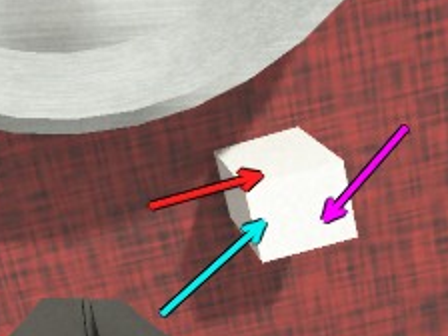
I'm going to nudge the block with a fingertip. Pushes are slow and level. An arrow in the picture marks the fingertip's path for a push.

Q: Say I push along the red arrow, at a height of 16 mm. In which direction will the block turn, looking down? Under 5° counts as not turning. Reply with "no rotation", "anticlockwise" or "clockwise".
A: clockwise
